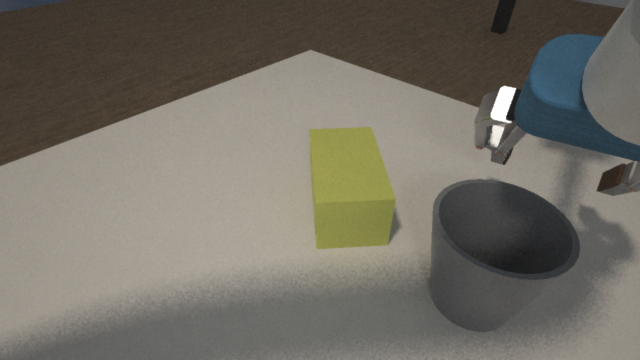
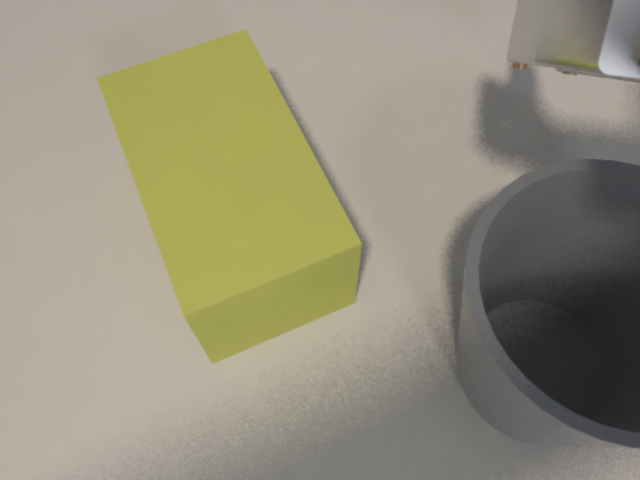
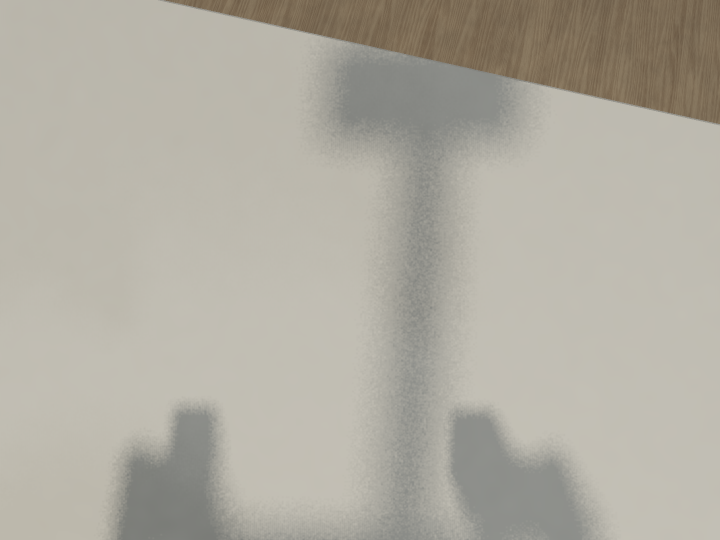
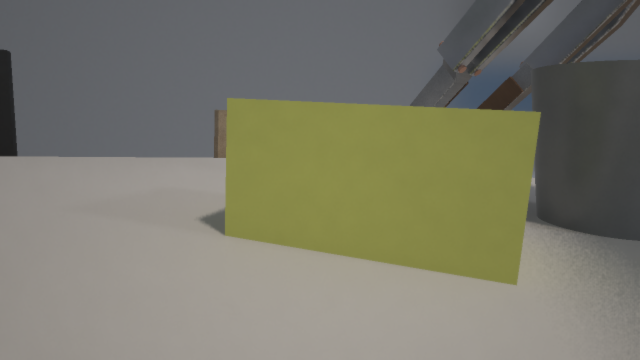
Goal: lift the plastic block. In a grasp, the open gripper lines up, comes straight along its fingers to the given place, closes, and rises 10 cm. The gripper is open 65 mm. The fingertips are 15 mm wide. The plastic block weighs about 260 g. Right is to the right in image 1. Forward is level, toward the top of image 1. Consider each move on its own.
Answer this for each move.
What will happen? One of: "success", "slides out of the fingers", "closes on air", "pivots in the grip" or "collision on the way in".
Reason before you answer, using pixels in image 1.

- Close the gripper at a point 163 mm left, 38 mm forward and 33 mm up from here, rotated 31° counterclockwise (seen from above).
Open fingertips: (305, 108) and (385, 107)
Their height above the table: 84 mm
Way in: clear.
Between the pads: nothing. They close 39 mm short of it.
Answer: closes on air

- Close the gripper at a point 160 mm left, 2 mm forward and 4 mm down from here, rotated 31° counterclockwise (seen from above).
Open fingertips: (309, 171) and (390, 170)
Their height above the table: 46 mm
Way in: clear.
The fingers overlap it by 14 mm from their tips.
Width at the pads: 57 mm
Once gripped, the pads press on it head-on.
Weight: about 260 g
Center of mass: (346, 183)
The pads can hold that.
Answer: success
